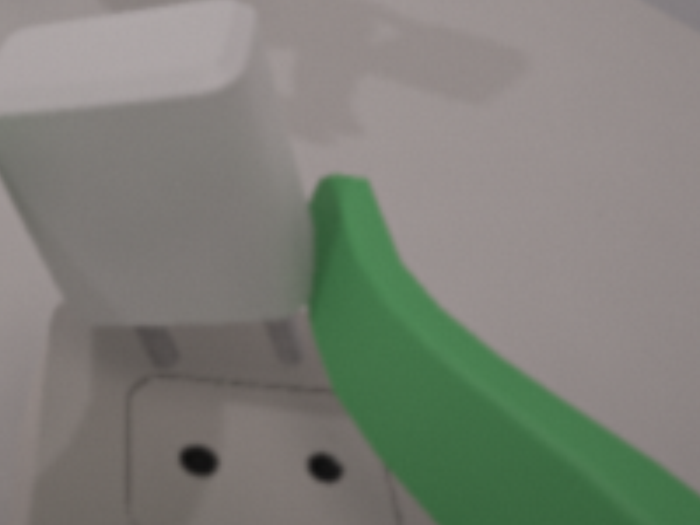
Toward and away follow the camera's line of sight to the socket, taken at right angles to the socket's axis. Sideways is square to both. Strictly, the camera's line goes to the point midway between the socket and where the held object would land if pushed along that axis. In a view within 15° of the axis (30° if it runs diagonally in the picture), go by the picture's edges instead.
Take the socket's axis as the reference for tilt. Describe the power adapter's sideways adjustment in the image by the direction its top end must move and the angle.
Right, 27°
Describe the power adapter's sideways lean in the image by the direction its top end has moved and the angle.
Left, 27°
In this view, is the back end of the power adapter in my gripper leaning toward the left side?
Yes
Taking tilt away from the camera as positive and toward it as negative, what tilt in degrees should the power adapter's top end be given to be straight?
+16°
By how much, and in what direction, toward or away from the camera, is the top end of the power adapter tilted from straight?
16° toward the camera
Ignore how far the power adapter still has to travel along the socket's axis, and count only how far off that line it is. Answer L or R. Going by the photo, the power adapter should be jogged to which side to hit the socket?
R
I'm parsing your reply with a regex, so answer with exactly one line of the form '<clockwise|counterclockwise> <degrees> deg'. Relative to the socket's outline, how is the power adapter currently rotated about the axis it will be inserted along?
clockwise 14 deg
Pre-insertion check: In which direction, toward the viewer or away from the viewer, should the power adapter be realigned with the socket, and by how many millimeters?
Toward the viewer, 9.1 mm
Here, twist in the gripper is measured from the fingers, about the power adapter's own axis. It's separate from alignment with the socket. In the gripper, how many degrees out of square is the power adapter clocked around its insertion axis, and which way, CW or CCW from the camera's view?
14° CW
